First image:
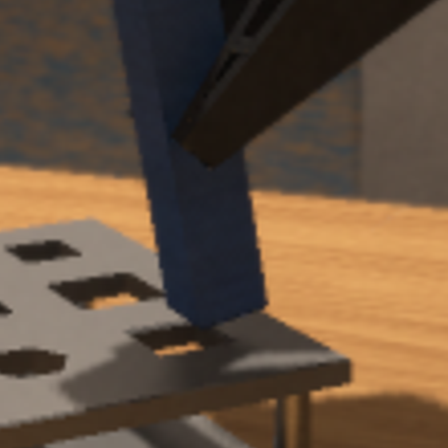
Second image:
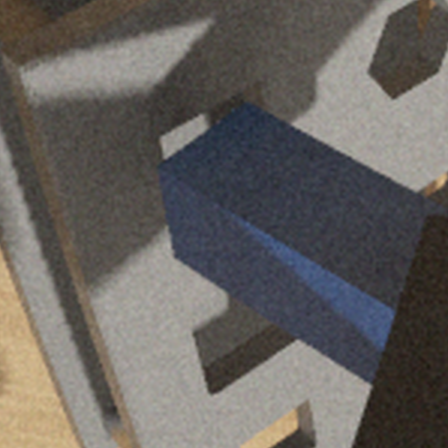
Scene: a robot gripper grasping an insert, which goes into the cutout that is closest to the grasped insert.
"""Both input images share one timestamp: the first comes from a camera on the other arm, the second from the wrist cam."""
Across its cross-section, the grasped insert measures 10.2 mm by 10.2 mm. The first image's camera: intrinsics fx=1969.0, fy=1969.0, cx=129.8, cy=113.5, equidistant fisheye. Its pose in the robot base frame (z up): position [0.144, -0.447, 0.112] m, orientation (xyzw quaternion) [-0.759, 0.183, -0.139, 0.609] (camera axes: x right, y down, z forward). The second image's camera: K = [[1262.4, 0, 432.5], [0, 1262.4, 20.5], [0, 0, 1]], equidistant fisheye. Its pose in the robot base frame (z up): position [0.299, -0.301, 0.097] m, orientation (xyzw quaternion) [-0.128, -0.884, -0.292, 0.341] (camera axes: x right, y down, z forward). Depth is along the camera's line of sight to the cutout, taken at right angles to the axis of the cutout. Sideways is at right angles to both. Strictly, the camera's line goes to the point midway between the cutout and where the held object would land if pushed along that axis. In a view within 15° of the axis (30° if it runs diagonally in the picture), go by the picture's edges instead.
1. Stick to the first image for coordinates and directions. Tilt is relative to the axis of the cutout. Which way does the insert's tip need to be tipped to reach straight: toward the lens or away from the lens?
Toward the lens, by 4°.
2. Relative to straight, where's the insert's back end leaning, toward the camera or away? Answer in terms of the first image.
It's leaning toward the camera.
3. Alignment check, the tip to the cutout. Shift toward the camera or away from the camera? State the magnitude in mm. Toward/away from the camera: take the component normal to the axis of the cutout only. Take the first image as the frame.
1 mm away
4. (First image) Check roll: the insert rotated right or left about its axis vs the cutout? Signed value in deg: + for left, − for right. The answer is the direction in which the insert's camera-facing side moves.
3
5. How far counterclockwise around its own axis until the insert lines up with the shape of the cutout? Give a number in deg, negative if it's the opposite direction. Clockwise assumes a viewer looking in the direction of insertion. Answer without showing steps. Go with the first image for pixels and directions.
3
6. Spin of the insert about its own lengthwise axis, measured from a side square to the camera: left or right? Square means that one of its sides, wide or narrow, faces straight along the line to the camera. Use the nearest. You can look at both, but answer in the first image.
Right
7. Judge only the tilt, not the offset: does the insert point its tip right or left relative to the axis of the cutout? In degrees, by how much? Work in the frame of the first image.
9° right
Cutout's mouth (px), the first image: [179, 335]
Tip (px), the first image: [217, 309]
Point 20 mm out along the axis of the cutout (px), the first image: [179, 191]
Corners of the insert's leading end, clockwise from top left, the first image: [172, 310], [232, 290], [263, 308], [202, 330]
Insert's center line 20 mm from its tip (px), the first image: [193, 168]
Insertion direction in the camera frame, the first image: [0.01, 0.98, 0.22]
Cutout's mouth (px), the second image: [222, 157]
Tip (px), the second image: [205, 177]
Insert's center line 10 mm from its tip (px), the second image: [295, 231]
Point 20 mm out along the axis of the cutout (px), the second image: [372, 284]
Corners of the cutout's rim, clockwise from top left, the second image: [163, 140], [263, 84], [276, 172], [183, 228]
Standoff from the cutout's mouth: 4 mm
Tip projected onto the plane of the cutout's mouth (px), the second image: [178, 153]
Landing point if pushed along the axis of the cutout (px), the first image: [217, 337]
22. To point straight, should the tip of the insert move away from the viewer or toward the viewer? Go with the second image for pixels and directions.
away
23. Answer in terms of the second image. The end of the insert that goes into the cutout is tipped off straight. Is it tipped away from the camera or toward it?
toward
